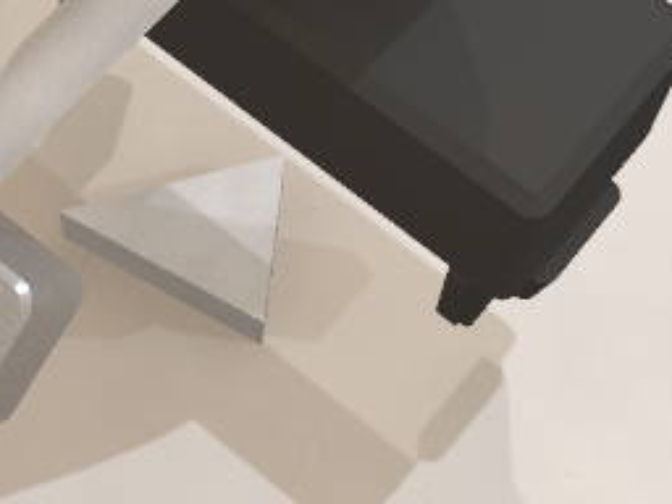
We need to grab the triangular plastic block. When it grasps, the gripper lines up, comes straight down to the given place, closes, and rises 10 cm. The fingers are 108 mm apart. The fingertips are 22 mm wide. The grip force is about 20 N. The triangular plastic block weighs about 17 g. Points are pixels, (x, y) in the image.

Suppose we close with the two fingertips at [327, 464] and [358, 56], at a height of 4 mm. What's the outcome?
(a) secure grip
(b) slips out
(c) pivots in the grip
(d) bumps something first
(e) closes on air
e
